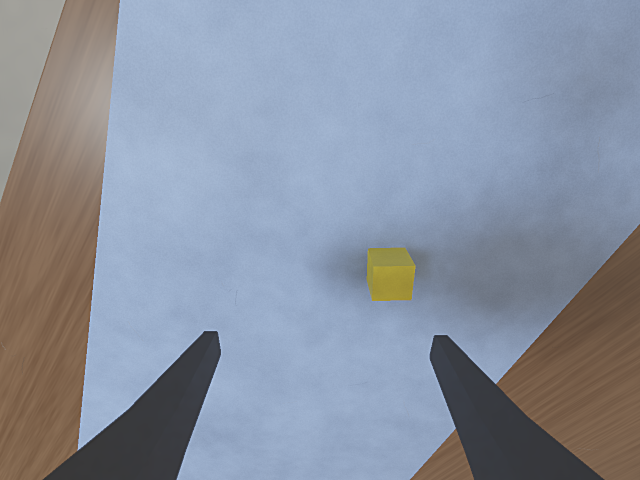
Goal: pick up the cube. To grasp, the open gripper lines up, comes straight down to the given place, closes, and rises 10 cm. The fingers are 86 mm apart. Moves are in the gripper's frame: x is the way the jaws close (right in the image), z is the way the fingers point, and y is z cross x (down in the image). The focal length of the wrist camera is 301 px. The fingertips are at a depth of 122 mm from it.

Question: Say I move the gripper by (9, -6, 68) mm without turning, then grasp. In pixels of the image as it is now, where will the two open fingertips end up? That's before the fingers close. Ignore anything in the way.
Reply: (268, 252) and (411, 254)

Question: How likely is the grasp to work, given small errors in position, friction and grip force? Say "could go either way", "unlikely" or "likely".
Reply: could go either way

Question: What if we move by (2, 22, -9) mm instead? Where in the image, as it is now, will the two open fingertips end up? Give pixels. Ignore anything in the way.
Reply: (223, 399) and (434, 402)
